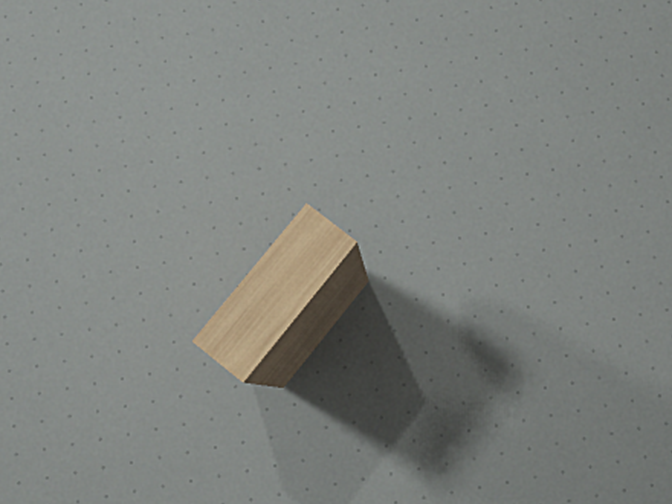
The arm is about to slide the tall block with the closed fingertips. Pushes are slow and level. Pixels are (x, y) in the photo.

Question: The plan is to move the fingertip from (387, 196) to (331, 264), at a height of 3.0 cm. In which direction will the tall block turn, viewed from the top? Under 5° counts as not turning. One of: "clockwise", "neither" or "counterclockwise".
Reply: neither
